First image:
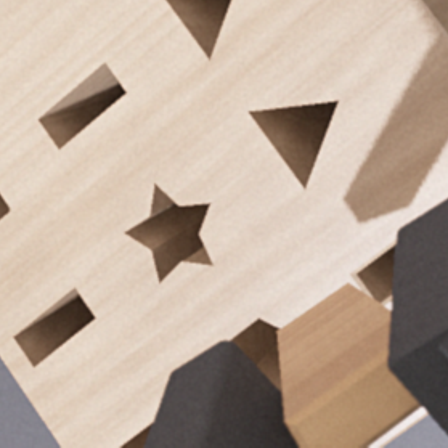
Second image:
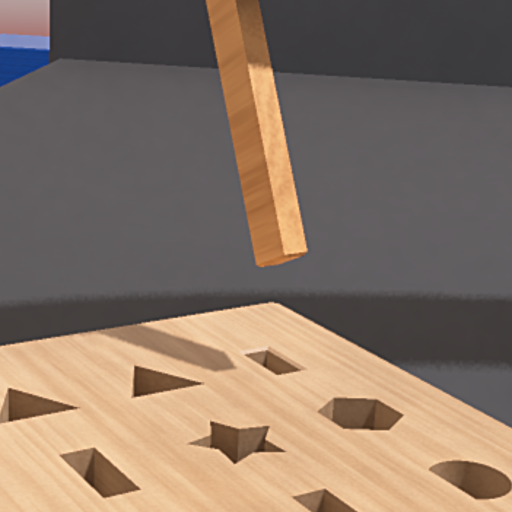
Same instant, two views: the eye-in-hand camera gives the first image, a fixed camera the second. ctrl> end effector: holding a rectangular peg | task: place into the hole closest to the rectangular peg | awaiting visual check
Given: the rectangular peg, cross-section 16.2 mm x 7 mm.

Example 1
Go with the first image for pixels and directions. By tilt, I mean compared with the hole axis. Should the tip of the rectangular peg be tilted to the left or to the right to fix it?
The tip should be tilted to the right.
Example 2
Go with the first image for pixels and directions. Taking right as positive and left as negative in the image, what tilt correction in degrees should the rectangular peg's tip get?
21°
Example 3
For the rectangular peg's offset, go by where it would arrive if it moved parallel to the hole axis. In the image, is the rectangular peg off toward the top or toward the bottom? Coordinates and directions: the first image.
Bottom
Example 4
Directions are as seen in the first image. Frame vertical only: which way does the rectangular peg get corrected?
Toward the top
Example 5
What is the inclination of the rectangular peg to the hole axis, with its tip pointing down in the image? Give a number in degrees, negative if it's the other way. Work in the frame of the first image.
+16
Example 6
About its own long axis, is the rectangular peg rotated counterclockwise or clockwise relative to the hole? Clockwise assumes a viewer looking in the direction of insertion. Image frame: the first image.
clockwise
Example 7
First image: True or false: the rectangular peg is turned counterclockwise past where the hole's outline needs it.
False
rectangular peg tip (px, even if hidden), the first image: (322, 321)
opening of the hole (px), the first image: (395, 268)
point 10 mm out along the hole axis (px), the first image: (384, 282)
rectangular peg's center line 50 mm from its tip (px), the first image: (338, 349)
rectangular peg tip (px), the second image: (281, 261)
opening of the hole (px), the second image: (272, 360)
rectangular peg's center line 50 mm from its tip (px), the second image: (247, 82)
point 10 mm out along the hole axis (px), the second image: (274, 327)
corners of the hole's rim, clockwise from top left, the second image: (242, 351), (267, 347), (303, 368), (278, 373)
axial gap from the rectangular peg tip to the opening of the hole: 31.4 mm
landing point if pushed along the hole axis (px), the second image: (274, 369)
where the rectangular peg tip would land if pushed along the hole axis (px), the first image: (367, 270)
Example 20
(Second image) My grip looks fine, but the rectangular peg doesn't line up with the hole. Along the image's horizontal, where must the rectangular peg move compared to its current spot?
To the left of it.
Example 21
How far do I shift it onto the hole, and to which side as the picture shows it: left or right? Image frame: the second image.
0.7 mm to the left
